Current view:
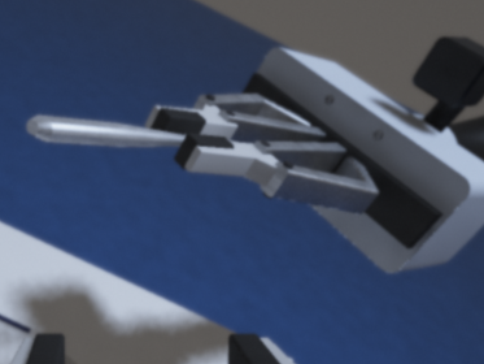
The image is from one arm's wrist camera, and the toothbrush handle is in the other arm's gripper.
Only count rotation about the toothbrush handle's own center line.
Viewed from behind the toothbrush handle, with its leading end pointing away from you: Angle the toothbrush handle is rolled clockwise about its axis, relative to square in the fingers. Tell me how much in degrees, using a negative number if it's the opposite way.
19
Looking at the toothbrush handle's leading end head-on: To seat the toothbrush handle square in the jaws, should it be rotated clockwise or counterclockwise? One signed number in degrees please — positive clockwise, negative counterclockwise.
19
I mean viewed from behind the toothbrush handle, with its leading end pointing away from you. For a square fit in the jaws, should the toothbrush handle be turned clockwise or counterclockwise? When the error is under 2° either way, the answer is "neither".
counterclockwise
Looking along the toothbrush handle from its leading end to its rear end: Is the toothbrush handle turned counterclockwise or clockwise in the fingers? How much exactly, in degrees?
counterclockwise, 19°
